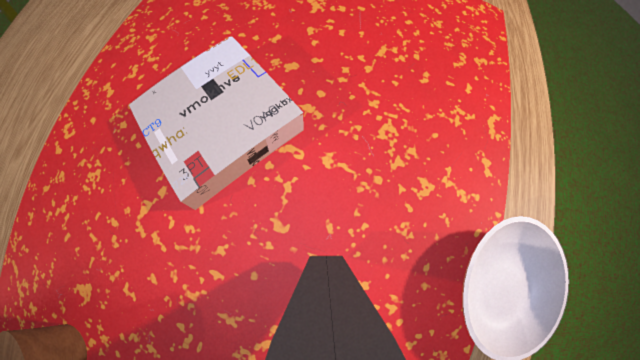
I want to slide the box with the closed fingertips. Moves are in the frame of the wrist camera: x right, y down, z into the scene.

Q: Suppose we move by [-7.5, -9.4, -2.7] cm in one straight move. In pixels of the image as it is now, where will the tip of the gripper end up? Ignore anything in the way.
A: [167, 71]

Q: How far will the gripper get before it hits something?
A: All the way
